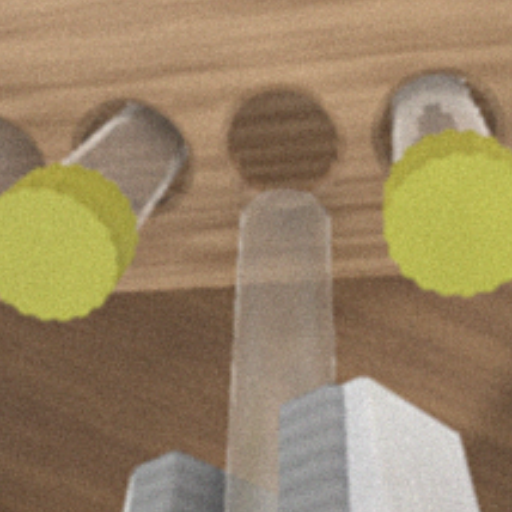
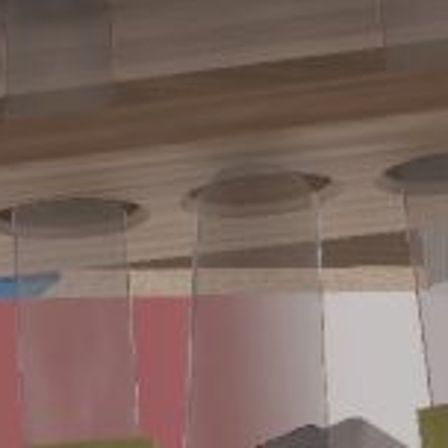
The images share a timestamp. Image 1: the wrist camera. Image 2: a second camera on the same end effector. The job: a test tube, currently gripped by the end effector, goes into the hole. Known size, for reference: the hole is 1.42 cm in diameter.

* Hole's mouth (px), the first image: [281, 147]
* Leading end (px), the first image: [284, 215]
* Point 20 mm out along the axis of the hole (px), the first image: [261, 205]
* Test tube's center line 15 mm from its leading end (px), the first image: [284, 313]
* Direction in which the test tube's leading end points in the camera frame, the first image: [-0.01, -0.76, 0.65]
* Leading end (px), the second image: [256, 199]
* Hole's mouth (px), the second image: [260, 196]
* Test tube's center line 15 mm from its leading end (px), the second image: [257, 337]
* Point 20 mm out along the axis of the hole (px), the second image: [281, 401]
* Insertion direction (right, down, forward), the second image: [-0.10, -0.97, 0.24]
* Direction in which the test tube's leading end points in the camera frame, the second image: [-0.01, -0.76, 0.65]
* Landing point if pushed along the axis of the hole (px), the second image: [254, 174]
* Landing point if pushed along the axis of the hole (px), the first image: [286, 209]
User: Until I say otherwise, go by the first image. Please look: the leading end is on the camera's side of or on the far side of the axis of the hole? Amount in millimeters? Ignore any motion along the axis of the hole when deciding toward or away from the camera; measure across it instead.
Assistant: 7.7 mm to the far side
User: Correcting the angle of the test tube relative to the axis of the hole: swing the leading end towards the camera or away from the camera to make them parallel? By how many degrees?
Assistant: 24.3 degrees away
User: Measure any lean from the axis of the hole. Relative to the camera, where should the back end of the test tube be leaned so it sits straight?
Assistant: Toward the camera
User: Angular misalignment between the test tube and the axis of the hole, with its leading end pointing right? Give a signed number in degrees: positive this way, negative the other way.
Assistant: -11.9
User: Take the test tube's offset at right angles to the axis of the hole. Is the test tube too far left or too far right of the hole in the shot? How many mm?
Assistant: Right, 2.9 mm
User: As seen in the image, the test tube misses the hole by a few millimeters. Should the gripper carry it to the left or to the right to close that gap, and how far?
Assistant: To the left, 2.9 mm
